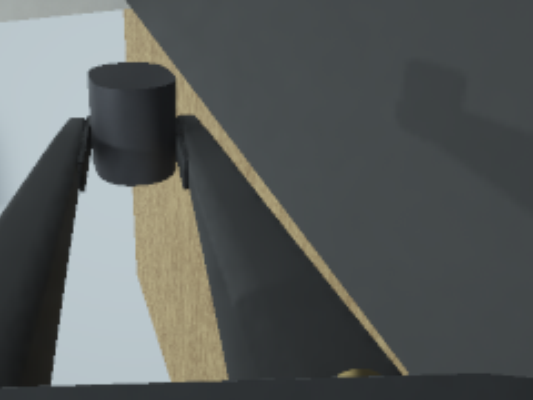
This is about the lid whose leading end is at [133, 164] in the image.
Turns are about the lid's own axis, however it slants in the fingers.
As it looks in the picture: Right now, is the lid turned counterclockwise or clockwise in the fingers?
counterclockwise
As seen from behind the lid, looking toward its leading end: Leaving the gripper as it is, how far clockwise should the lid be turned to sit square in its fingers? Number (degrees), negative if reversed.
11.2
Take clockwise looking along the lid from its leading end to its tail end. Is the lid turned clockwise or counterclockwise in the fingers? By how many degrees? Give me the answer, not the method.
11.2 degrees clockwise
